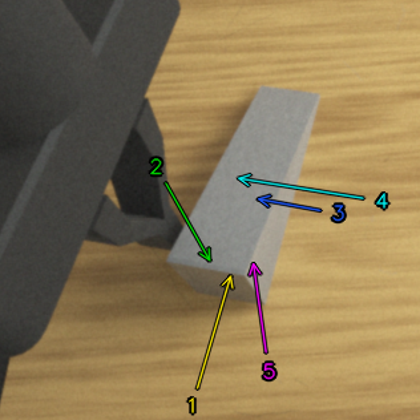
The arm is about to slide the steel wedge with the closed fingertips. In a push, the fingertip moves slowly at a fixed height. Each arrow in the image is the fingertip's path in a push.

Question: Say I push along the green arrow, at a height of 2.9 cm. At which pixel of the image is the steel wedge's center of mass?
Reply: (248, 205)

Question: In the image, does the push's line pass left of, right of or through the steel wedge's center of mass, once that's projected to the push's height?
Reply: Left of it

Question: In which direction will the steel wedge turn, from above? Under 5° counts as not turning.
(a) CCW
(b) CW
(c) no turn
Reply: a
